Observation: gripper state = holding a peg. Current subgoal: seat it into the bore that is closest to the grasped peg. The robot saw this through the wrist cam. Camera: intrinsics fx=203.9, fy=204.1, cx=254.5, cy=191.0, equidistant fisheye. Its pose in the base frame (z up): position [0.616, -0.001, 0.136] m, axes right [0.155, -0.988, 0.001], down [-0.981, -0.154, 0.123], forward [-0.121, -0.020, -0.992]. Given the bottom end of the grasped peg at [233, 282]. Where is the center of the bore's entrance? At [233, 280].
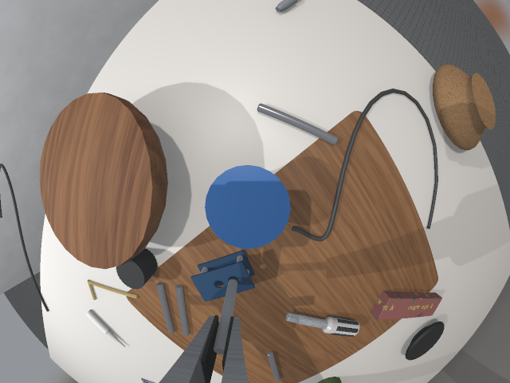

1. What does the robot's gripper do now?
It's lined up and straight, so guide it straight in.
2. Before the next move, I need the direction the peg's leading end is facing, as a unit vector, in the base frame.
[-0.01, 0.00, -1.00]
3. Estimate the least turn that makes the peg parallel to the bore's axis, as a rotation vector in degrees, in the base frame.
[0, 0, 0]
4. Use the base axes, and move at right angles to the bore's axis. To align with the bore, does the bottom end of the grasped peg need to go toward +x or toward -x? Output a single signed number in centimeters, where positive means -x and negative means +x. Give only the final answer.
0.00
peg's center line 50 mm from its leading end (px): [224, 327]
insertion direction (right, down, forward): [0.00, -0.12, 0.99]
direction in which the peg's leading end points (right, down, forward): [0.00, -0.11, 0.99]
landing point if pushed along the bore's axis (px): [233, 280]
